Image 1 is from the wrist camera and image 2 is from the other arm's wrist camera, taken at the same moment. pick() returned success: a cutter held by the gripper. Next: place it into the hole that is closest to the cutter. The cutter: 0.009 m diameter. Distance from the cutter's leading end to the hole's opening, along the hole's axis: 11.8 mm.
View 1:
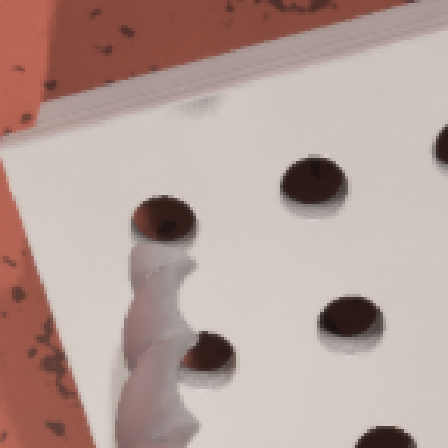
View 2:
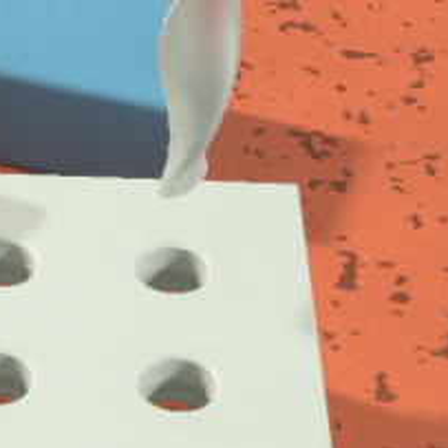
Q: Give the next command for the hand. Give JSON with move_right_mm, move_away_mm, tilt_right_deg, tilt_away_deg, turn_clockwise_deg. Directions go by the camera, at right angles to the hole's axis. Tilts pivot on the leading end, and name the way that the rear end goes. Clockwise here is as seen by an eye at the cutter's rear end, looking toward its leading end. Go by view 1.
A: {"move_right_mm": -0.1, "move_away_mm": 0.0, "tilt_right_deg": 0, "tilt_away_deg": 0, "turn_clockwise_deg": 0}
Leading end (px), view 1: (163, 259)
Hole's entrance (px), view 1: (163, 227)
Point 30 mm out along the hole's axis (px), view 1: (161, 314)
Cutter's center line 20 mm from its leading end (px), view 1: (161, 321)
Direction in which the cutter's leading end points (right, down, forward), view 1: [0.05, -0.34, 0.94]
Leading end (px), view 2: (183, 178)
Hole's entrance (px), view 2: (172, 267)
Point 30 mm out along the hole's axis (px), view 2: (202, 18)
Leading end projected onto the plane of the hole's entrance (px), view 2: (172, 268)
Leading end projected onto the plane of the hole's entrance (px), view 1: (164, 227)
